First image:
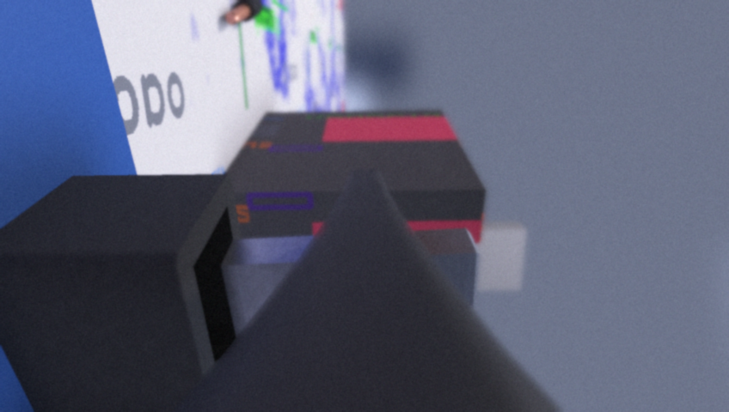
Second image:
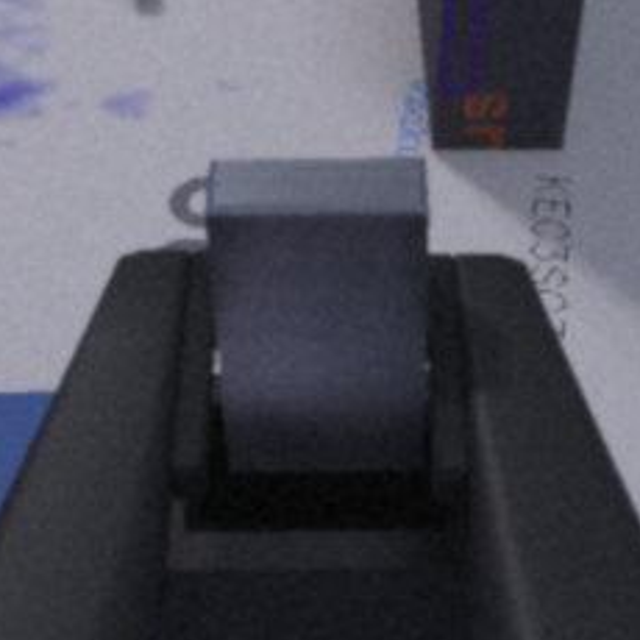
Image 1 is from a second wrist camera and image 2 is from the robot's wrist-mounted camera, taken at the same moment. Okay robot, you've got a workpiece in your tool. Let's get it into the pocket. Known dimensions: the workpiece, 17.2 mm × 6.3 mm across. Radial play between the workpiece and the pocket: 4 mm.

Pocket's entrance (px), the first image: (227, 313)
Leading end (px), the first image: (234, 306)
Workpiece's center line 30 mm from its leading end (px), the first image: (454, 295)
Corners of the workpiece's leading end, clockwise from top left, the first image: (228, 245), (247, 338), (239, 364), (218, 267)
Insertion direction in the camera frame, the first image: [-1.00, 0.01, 0.00]
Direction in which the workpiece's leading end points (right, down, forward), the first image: [-1.00, 0.05, 0.00]
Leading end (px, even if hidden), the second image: (326, 446)
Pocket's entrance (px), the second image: (325, 463)
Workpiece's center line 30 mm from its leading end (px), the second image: (317, 203)
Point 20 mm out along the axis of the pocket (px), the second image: (328, 313)
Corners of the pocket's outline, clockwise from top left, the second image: (190, 402), (457, 399), (472, 529), (182, 533)
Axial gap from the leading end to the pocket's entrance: 0 mm
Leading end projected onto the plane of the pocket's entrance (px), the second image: (326, 449)
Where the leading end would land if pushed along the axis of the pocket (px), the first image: (230, 306)
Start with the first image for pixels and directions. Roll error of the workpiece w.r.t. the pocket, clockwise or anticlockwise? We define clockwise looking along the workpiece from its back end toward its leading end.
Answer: Clockwise
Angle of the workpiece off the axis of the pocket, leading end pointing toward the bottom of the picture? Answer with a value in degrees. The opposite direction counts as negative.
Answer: 2
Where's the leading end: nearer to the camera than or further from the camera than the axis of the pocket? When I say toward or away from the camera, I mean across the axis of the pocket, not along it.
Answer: Further
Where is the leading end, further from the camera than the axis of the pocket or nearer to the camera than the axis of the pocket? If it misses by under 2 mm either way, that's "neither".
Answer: neither
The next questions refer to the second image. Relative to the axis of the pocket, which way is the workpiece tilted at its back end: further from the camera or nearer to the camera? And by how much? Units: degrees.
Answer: Further, 1 degree
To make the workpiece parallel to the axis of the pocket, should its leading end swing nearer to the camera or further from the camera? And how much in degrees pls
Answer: Further, 1 degree
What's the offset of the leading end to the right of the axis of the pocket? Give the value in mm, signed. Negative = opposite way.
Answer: 0
